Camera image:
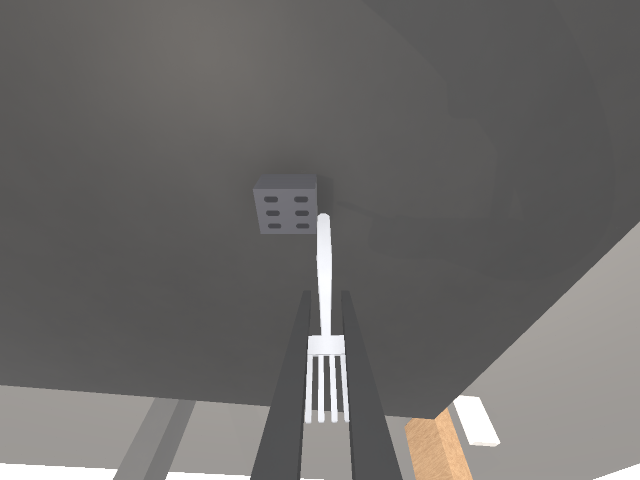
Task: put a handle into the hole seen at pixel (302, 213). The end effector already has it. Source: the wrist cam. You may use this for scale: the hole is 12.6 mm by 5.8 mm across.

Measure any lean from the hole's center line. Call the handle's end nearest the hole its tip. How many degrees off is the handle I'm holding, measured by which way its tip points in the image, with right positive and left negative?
-2°

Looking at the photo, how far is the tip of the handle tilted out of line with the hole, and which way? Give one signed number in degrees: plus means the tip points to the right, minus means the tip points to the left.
-2°

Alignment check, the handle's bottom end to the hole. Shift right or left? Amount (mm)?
left, 19.4 mm

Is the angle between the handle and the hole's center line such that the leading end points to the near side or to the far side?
near side

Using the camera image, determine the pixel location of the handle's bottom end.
(323, 214)

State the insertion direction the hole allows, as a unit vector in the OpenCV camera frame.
[0.00, -0.57, 0.82]

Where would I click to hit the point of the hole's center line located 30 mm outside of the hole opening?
(299, 230)

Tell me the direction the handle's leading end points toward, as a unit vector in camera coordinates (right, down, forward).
[-0.02, -0.62, 0.79]

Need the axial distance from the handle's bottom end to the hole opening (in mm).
0.3 mm

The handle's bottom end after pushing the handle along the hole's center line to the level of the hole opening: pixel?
(323, 214)

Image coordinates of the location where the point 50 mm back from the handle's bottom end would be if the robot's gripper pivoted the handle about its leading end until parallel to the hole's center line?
(322, 247)
